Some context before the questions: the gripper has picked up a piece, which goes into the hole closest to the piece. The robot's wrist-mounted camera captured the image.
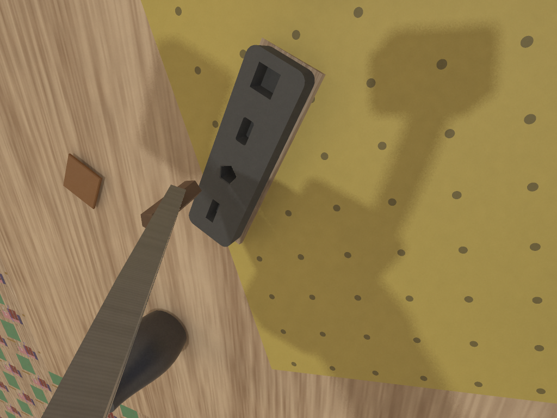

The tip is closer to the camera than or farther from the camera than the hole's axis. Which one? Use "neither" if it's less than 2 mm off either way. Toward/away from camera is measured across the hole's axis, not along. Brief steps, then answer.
Tip at [193, 187], hole at [227, 174]
Gap along the axis ≈ 30.6 mm
Pushed straight in, it lands at [232, 169]
Its miss has a component of 6.2 px closer to the camera
Scale that way ≈ 1.52 px/mm
Offset = 6.2 / 1.52 = 4.1 mm
Answer: closer

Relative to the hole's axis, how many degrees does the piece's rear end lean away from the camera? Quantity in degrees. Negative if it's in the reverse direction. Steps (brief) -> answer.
Tip at [193, 187]
10 mm back along its center line: [180, 198]
If it were straight, that would be at [177, 195]
The difference has a component of 0.8 px closer to the camera
At about 1.67 px/mm, that's 0.8 / 1.67 = 0.5 mm
Its rear end leans asin(0.5 / 10) = 3° that way, so its tip points farther from the camera
Answer: -3

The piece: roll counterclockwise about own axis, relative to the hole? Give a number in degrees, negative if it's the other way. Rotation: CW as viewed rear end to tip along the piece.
0

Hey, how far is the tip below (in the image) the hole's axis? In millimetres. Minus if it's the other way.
-1.1

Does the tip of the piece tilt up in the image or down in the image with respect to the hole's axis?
up

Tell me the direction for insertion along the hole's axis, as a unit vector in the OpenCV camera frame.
[0.44, -0.35, 0.82]

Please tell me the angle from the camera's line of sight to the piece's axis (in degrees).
43 degrees

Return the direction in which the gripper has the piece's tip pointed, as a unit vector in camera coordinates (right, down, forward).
[0.33, -0.48, 0.81]
